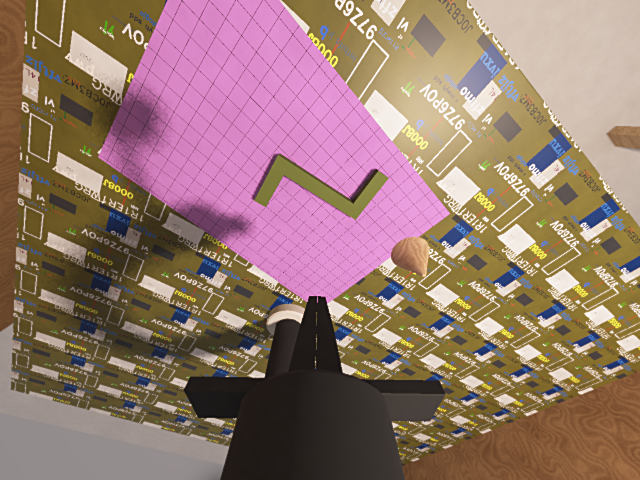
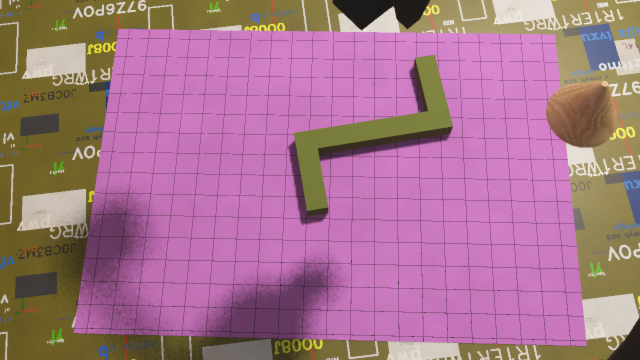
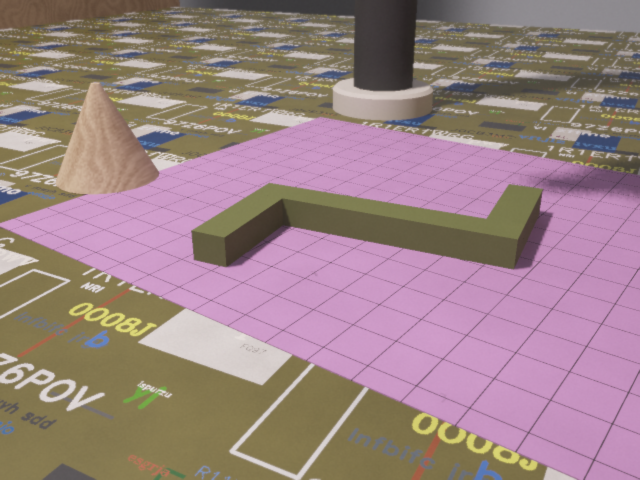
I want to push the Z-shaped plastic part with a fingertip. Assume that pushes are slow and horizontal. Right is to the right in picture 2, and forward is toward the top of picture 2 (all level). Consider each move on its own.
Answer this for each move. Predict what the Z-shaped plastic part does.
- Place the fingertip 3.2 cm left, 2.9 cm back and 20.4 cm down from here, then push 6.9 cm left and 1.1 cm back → It slides, and turns clockwise by about 15° (seen from above).
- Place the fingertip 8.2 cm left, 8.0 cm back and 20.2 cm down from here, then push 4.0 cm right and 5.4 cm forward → It slides along with almost no turn.
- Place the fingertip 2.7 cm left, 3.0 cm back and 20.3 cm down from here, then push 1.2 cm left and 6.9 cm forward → It slides, and turns clockwise by about 25° (seen from above).
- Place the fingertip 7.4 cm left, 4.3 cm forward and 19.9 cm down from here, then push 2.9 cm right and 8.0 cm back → It slides, and turns counterclockwise by about 30° (seen from above).
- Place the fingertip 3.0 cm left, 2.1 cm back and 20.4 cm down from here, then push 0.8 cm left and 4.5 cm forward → It slides, and turns clockwise by about 20° (seen from above).
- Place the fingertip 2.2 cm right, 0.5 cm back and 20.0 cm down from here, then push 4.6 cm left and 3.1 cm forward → It slides, and turns counterclockwise by about 20° (seen from above).
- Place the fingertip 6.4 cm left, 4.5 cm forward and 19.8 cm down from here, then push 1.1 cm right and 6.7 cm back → It slides, and turns counterclockwise by about 25° (seen from above).
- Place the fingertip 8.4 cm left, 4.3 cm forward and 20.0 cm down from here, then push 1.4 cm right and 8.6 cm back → It slides, and turns counterclockwise by about 30° (seen from above).
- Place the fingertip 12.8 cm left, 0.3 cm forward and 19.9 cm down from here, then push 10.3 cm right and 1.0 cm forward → It slides along with almost no turn.
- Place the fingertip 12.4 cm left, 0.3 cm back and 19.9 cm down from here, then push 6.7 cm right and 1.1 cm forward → It slides along with almost no turn.
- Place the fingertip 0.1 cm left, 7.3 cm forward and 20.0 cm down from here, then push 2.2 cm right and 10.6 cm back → It slides, and turns clockwise by about 40° (seen from above).
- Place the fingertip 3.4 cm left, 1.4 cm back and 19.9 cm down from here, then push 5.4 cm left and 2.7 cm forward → It slides, and turns clockwise by about 20° (seen from above).
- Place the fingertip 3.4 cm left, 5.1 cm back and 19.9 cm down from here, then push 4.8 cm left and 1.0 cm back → It slides, and turns clockwise by about 15° (seen from above).
